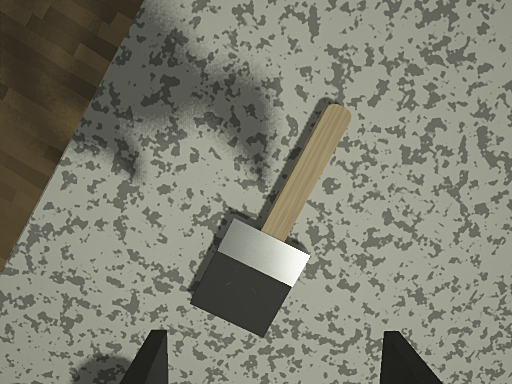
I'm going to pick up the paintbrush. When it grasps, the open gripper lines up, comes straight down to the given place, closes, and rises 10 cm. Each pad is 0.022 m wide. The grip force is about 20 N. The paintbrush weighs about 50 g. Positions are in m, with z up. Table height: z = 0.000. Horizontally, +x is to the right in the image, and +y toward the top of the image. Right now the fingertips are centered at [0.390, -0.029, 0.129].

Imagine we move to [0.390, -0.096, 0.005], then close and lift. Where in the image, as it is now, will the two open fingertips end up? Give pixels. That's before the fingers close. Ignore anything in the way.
[211, 332] and [314, 332]

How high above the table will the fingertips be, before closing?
0.005 m

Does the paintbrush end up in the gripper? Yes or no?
No
